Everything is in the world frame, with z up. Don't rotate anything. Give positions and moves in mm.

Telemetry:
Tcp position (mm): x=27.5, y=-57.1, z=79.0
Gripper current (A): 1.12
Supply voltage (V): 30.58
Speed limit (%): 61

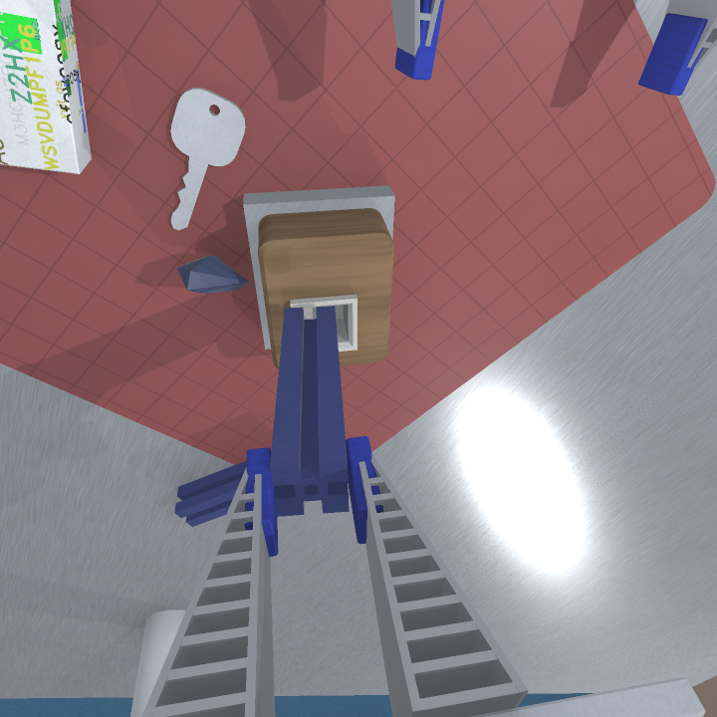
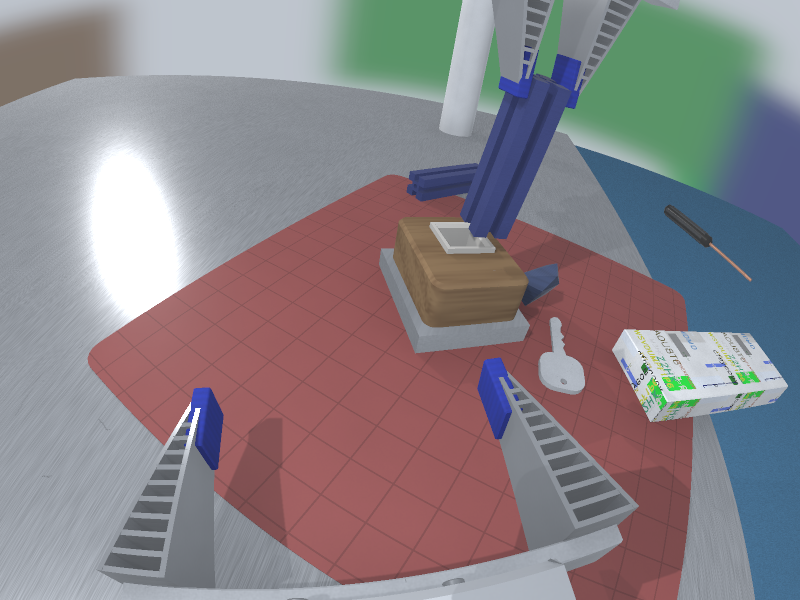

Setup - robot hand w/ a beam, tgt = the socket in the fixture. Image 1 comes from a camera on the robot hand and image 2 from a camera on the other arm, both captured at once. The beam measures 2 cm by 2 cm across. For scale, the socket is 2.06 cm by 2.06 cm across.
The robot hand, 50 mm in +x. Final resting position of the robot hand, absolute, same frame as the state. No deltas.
x=77.5, y=-57.1, z=79.0
